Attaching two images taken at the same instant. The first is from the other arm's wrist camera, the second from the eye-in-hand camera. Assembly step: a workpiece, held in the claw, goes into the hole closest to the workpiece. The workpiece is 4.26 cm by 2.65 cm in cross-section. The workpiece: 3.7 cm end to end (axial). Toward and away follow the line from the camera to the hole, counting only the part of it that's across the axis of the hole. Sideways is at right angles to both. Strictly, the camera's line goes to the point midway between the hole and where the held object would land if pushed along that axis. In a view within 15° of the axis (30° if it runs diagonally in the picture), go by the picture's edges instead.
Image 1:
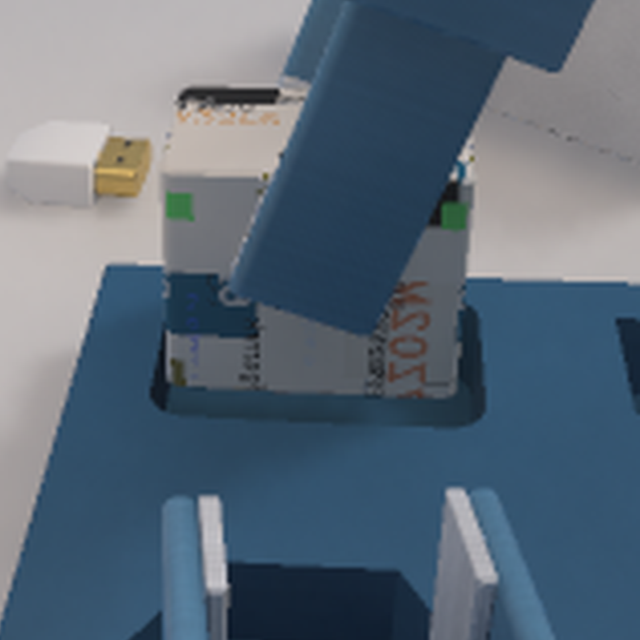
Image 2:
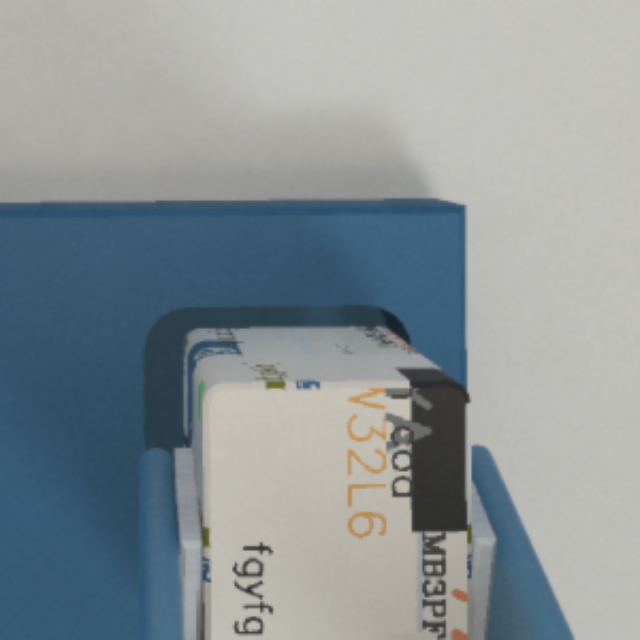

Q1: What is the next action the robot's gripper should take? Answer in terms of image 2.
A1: It's lined up and straight, so guide it straight in.
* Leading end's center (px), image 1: (314, 342)
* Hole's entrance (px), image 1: (320, 354)
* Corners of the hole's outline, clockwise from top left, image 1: (172, 286), (477, 298), (488, 429), (144, 414)
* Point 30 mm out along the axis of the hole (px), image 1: (326, 184)
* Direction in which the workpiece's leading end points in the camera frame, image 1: [0.04, 0.87, 0.49]
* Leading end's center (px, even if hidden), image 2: (290, 497)
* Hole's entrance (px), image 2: (279, 504)
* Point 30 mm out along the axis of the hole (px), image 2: (314, 582)
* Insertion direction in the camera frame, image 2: [-0.02, -0.01, 1.00]
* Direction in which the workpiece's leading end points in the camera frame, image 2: [-0.02, -0.01, 1.00]
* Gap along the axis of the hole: 1.2 mm
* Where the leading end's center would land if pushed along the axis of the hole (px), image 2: (289, 494)
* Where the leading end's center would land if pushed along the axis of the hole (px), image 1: (313, 349)
